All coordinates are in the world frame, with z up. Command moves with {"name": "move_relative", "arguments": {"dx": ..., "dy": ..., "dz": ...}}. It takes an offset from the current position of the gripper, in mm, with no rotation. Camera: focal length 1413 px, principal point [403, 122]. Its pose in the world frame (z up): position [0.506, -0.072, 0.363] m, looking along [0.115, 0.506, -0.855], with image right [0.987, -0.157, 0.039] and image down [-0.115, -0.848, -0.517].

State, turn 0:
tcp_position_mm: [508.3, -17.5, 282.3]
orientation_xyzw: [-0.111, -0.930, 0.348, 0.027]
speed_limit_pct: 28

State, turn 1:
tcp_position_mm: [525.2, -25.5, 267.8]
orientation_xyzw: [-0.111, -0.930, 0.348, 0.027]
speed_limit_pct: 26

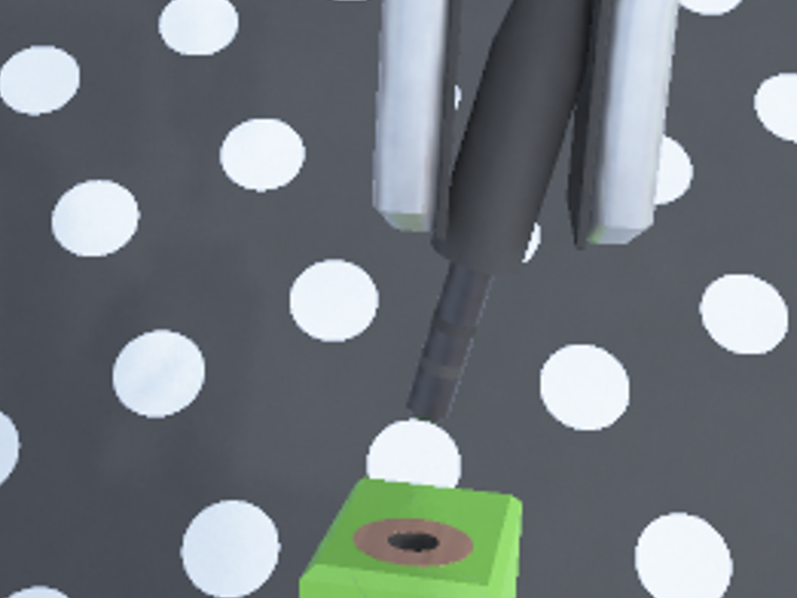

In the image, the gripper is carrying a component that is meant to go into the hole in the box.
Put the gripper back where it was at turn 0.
{"name": "move_relative", "arguments": {"dx": -16.9, "dy": 8.0, "dz": 14.5}}
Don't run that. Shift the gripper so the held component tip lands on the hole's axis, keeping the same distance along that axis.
{"name": "move_relative", "arguments": {"dx": -0.6, "dy": -1.2, "dz": 1.8}}
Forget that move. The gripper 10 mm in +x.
{"name": "move_relative", "arguments": {"dx": 10.0, "dy": 0.0, "dz": 0.0}}
